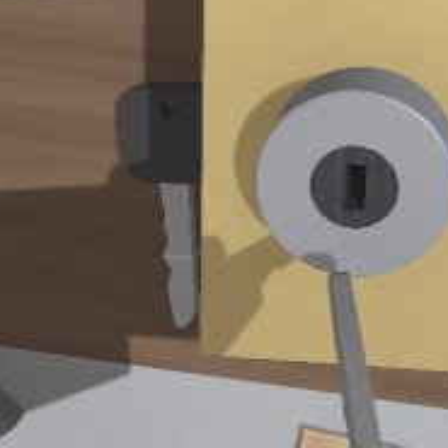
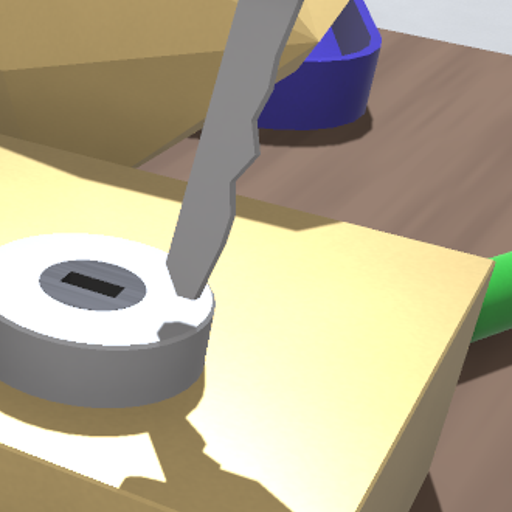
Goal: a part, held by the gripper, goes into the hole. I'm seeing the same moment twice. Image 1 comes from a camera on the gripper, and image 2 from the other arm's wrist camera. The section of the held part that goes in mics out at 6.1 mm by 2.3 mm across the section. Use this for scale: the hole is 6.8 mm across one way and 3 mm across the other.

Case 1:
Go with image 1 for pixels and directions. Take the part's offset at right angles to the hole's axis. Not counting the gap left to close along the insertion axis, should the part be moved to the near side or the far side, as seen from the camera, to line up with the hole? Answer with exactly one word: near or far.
near
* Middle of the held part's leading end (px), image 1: [337, 278]
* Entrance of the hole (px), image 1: [354, 187]
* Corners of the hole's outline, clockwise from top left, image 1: [344, 163], [366, 164], [364, 211], [342, 209]
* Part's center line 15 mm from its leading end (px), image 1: [353, 377]
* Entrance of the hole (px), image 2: [92, 284]
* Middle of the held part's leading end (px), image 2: [188, 296]
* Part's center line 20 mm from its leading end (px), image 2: [240, 112]
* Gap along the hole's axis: 2.8 mm
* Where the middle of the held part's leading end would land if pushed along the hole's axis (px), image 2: [184, 319]
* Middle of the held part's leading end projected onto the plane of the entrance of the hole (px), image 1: [341, 263]
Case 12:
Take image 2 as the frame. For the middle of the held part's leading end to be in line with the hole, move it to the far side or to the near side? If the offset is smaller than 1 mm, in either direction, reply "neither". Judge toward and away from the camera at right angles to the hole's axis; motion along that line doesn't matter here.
Far side
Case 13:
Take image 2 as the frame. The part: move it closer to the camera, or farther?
Farther
